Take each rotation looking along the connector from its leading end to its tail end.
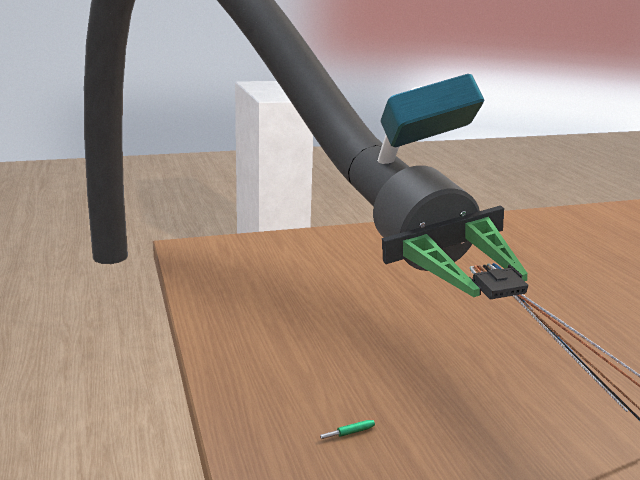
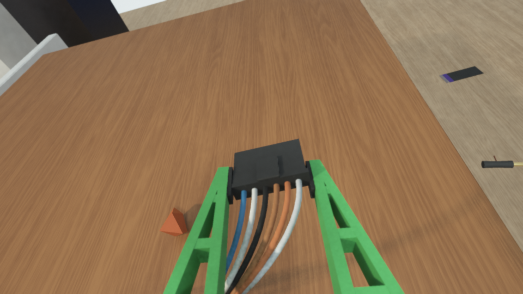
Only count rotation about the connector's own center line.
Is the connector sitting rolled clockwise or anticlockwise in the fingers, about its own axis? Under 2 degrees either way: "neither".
clockwise
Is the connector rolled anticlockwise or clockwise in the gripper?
clockwise
